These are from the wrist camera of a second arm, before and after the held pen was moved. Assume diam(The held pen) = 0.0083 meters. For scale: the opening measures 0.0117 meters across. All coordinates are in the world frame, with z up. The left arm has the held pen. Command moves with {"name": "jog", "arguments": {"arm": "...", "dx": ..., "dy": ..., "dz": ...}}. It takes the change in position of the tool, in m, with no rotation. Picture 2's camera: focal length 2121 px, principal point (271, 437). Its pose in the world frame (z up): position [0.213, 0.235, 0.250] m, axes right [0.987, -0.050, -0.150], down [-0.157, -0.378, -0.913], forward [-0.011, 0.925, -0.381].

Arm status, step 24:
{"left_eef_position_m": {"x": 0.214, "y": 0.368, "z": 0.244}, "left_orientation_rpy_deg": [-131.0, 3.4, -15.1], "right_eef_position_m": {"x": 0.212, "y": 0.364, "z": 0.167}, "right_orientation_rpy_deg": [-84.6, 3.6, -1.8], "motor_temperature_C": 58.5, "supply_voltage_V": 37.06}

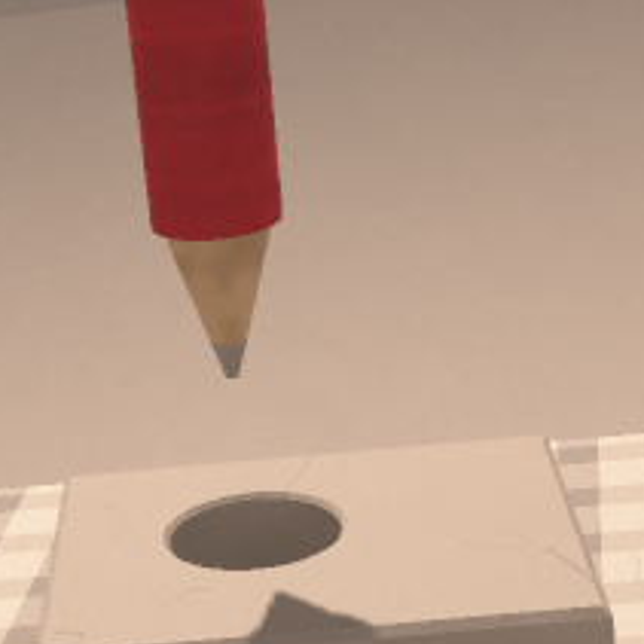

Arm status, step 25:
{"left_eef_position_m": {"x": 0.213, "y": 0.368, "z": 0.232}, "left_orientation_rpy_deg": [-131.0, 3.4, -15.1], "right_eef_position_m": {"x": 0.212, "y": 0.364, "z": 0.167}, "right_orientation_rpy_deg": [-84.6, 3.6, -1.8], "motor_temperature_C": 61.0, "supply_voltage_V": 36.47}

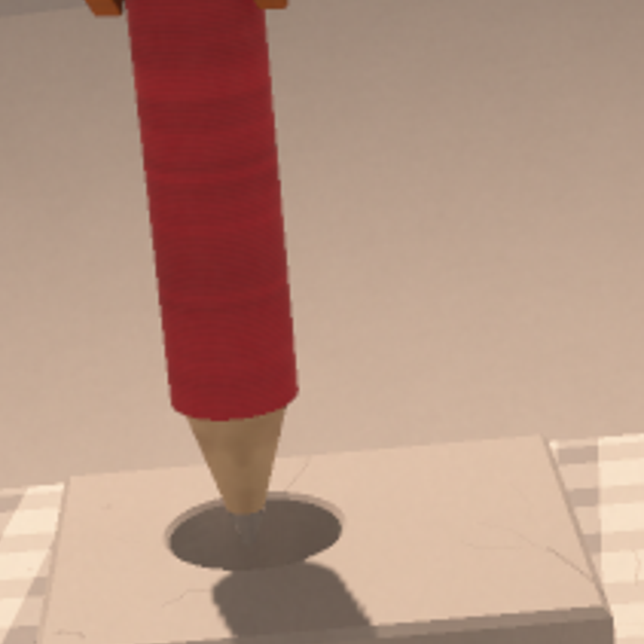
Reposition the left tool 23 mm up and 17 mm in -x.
{"name": "jog", "arguments": {"arm": "left", "dx": -0.017, "dy": 0.000, "dz": 0.023}}

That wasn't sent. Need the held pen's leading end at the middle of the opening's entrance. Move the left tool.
{"name": "jog", "arguments": {"arm": "left", "dx": 0.000, "dy": 0.002, "dz": 0.000}}

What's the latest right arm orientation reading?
[-84.6, 3.6, -1.8]
